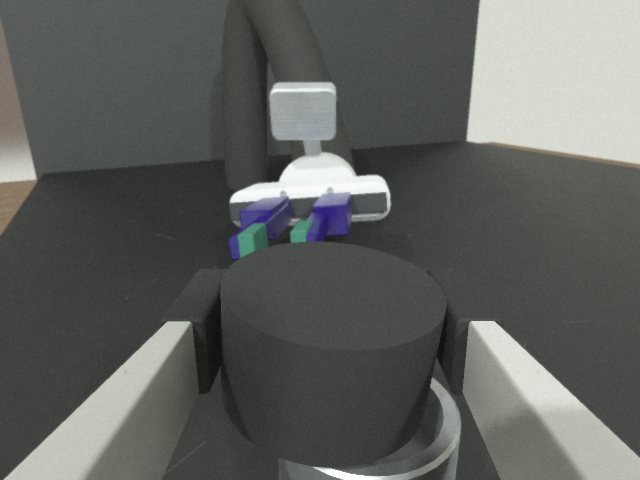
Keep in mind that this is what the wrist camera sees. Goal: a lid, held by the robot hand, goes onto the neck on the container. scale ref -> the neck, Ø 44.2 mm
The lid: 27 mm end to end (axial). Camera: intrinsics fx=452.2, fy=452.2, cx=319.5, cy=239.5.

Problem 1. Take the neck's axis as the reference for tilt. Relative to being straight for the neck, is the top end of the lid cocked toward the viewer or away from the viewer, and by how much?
Toward the viewer, 2°
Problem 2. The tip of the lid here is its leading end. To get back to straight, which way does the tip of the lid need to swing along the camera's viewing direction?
Toward the camera
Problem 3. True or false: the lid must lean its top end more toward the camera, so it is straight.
False
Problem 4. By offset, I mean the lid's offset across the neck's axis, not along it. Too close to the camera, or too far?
Too far.
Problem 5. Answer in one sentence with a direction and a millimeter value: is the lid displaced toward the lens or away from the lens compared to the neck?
It is displaced 0.8 mm away from the lens.
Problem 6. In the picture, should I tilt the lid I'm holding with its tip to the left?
No
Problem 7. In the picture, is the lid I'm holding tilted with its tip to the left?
Yes
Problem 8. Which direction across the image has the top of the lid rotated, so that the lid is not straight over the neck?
Right
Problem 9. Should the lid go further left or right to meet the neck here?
right
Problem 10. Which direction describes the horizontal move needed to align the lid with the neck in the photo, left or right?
Right
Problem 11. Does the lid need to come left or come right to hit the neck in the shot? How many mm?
Right, 10.5 mm
